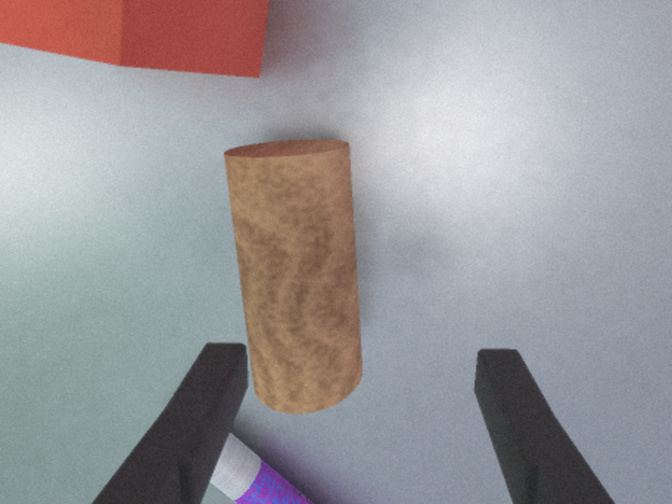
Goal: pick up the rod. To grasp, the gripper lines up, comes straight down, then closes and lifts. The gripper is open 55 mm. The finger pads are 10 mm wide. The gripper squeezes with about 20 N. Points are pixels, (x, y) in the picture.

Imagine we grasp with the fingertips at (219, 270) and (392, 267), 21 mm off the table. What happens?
It's held firmly, and lifts cleanly.
